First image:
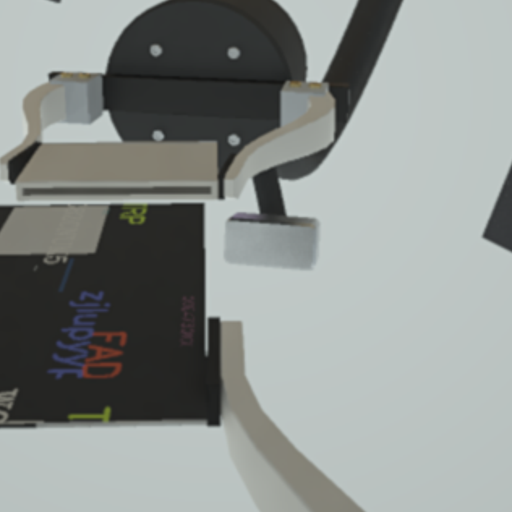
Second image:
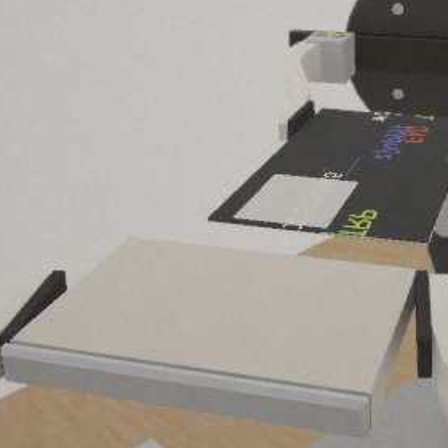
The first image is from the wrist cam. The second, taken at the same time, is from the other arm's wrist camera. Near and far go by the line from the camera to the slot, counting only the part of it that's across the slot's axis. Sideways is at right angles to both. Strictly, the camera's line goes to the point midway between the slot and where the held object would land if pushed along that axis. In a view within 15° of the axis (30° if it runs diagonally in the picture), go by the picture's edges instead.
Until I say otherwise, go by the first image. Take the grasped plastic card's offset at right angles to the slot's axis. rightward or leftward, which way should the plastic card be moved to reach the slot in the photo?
rightward

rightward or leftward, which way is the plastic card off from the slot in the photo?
leftward

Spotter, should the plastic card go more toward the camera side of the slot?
No

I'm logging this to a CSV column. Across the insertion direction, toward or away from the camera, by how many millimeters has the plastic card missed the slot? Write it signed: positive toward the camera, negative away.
6.7

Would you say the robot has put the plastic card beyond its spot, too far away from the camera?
No
